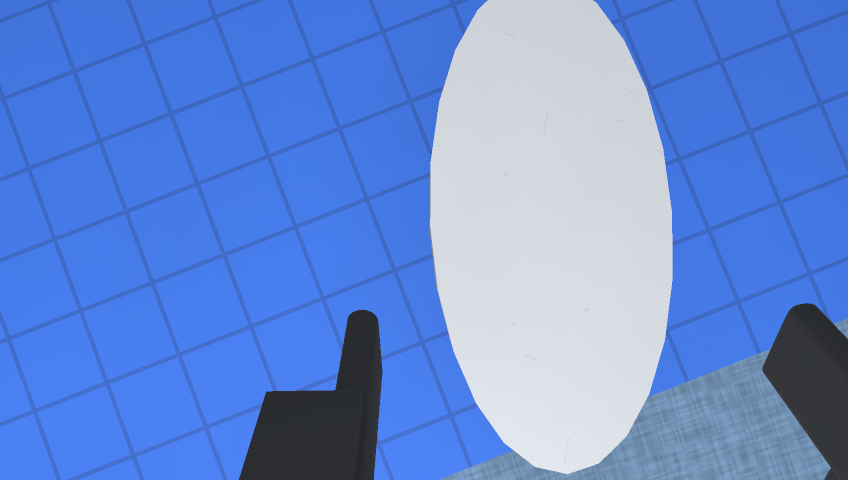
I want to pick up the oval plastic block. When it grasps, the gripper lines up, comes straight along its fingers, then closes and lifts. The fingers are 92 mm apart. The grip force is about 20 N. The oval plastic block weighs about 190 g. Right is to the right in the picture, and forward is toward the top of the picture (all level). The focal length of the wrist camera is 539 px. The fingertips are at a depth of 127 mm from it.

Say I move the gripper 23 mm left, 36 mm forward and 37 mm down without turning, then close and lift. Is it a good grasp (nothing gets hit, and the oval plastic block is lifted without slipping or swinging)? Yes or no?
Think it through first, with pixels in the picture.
Open fingertips: [316, 207] and [615, 202]
Their height above the table: 13 mm
Way in: a finger hits the oval plastic block at [651, 281].
Answer: No
